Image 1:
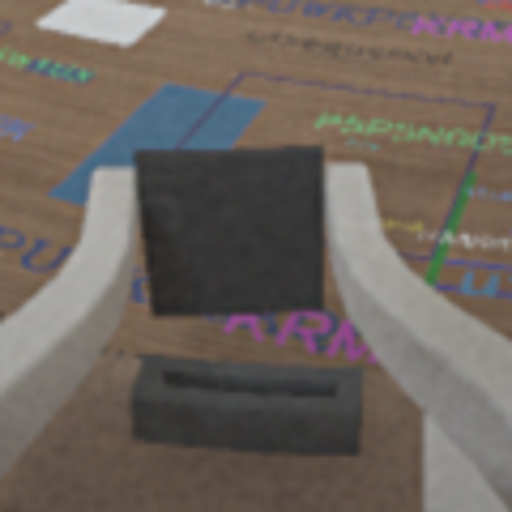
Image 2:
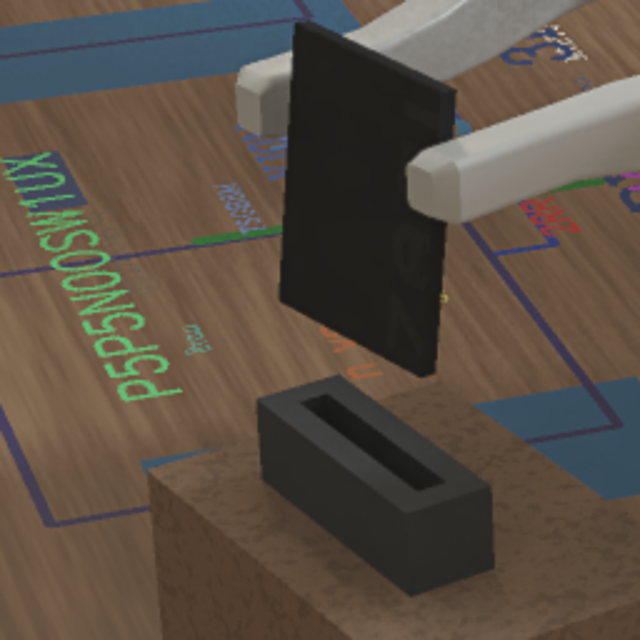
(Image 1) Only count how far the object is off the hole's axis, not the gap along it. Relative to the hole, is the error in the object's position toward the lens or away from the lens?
Away from the lens
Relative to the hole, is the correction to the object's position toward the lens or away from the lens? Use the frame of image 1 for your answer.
Toward the lens
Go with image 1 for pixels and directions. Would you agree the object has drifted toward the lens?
No
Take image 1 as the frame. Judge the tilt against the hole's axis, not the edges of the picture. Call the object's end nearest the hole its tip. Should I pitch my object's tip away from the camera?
No.
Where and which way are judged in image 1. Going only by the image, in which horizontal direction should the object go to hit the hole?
Rightward
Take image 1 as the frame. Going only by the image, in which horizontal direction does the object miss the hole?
Leftward
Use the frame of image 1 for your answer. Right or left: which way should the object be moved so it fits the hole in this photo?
right
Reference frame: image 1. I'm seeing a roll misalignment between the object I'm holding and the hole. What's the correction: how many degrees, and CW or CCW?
9° CW
